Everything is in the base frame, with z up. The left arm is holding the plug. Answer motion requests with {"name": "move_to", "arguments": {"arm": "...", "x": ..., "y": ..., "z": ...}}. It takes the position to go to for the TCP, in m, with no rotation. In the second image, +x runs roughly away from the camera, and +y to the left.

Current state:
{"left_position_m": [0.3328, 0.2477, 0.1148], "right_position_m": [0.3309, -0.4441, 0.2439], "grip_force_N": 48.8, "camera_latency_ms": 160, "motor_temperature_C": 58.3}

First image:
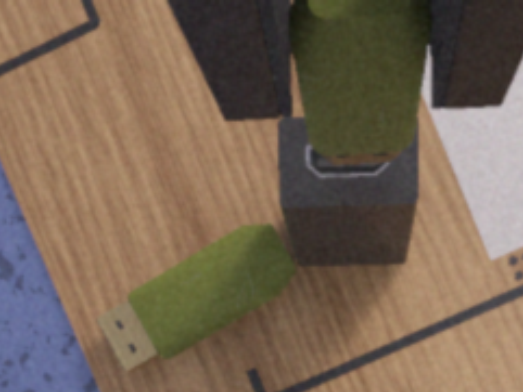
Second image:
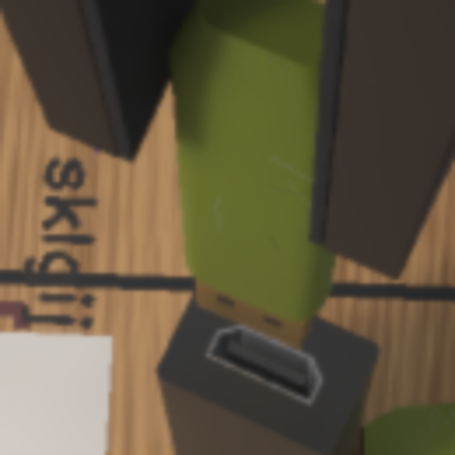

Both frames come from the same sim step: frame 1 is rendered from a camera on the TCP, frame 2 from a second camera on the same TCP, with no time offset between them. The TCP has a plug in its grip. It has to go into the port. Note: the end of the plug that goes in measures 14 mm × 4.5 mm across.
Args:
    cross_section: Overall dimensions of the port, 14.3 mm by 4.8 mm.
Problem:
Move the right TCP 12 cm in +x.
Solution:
{"name": "move_to", "arguments": {"arm": "right", "x": 0.4509, "y": -0.4441, "z": 0.2439}}

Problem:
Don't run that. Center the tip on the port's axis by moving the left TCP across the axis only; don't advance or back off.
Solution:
{"name": "move_to", "arguments": {"arm": "left", "x": 0.3300, "y": 0.2466, "z": 0.1148}}
